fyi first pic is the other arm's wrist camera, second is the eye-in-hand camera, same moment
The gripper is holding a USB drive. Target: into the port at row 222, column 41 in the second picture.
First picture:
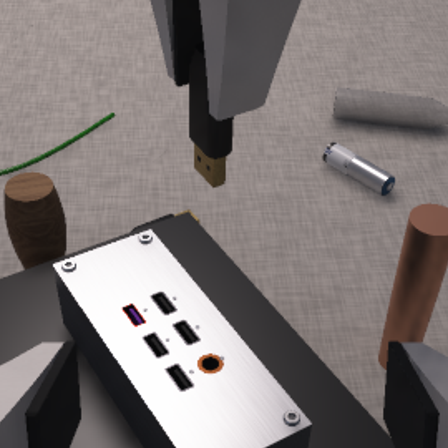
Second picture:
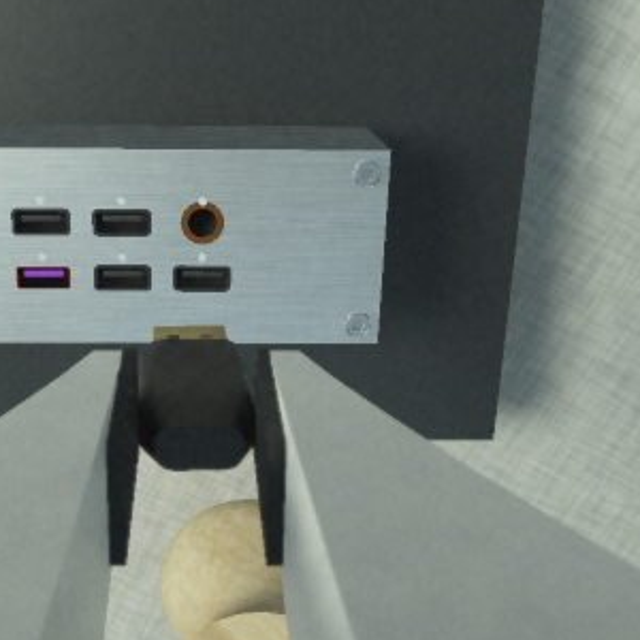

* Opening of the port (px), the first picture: (163, 303)
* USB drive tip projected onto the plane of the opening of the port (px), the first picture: (208, 356)
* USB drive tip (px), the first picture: (209, 176)
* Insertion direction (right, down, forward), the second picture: [-0.01, -0.35, 0.94]
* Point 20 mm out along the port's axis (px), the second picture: (29, 242)
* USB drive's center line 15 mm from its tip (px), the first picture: (210, 136)
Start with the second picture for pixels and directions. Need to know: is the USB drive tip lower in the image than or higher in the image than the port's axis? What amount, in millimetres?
0.9 mm higher
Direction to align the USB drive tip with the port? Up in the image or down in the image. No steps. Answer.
Down
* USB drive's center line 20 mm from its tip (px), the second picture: (192, 383)
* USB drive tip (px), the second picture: (188, 338)
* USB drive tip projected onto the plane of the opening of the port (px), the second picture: (187, 218)
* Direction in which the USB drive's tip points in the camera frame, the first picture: [-0.04, 0.65, 0.76]
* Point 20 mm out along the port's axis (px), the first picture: (161, 268)
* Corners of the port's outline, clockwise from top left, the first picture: (150, 296), (161, 291), (176, 310), (165, 314)
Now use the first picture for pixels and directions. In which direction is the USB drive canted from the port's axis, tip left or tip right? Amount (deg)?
1° left
